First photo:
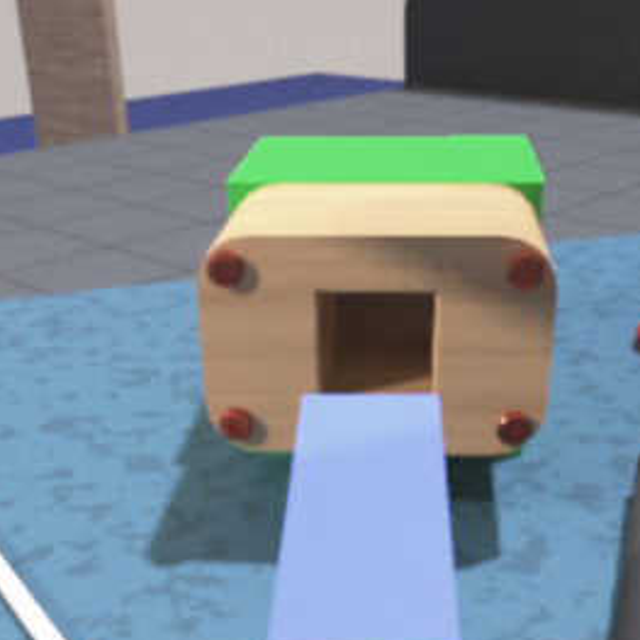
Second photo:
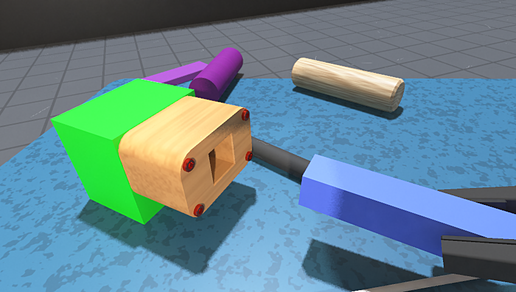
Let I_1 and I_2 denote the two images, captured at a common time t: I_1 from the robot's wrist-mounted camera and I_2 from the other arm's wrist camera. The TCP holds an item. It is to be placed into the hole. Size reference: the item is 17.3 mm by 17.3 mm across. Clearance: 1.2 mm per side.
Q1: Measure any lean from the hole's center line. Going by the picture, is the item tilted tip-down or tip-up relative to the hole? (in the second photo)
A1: tip-up

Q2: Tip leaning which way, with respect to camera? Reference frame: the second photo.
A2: Toward the camera.

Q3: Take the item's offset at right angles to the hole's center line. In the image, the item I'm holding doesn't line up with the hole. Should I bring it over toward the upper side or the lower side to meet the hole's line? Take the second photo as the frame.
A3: lower

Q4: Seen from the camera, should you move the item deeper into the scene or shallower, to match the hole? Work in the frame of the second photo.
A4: Deeper
